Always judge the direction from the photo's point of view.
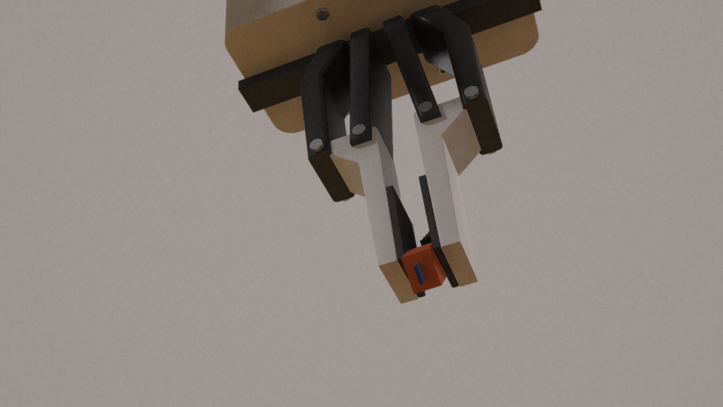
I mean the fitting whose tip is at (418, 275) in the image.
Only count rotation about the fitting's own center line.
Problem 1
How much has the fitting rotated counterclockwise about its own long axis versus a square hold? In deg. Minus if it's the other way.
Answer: 2
